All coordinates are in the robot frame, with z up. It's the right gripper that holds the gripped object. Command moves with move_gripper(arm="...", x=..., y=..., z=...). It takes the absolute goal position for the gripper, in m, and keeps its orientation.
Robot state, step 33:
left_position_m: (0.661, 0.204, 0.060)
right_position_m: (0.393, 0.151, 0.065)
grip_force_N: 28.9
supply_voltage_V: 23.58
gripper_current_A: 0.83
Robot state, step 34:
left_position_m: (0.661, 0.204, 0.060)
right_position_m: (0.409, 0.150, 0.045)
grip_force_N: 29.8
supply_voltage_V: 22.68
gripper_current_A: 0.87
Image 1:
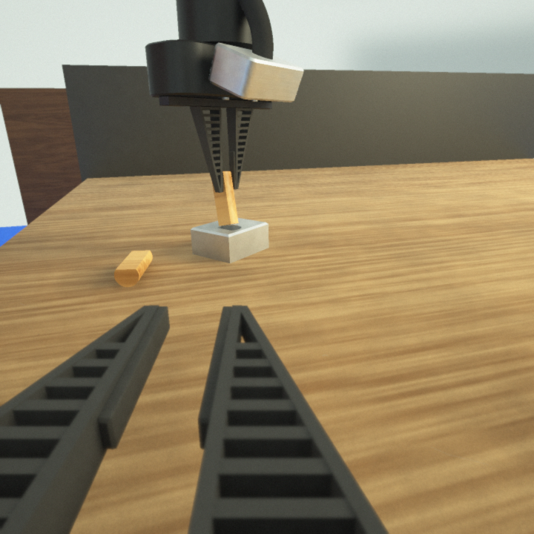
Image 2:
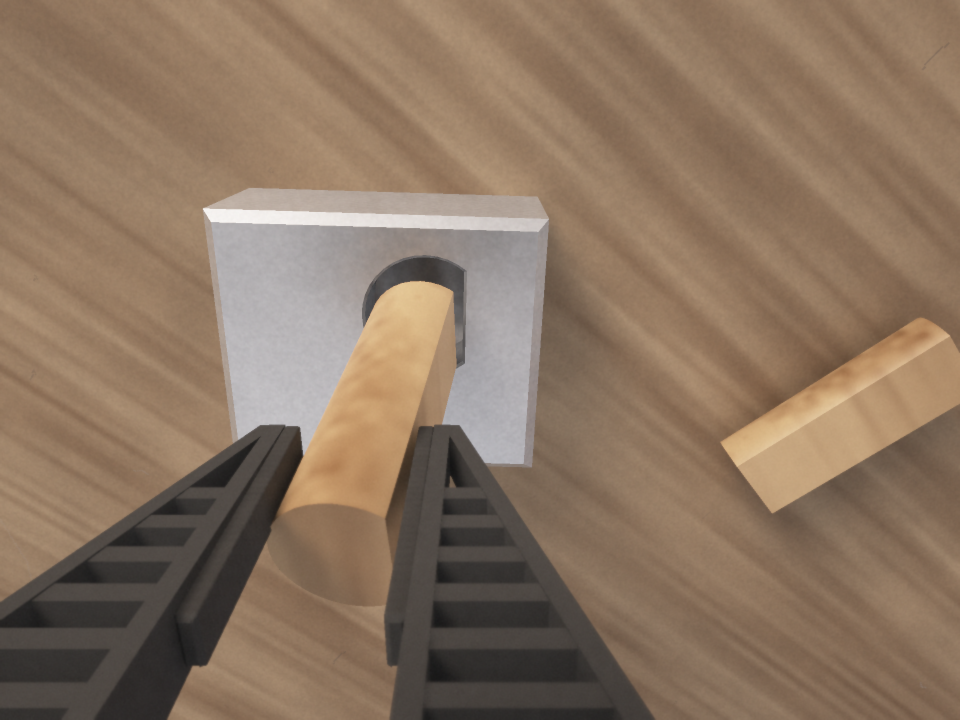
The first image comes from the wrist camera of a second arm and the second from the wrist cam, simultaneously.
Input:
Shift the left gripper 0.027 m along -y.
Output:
move_gripper(arm="left", x=0.661, y=0.177, z=0.060)
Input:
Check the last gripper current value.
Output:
0.87 A
